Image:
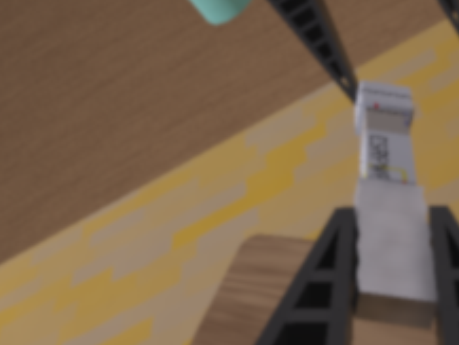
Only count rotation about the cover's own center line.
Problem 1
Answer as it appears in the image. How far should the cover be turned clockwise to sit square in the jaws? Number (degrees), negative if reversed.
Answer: -11
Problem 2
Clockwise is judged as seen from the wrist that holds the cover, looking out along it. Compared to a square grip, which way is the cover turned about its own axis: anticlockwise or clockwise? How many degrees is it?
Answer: 11 degrees clockwise
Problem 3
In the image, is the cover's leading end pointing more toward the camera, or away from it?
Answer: Away
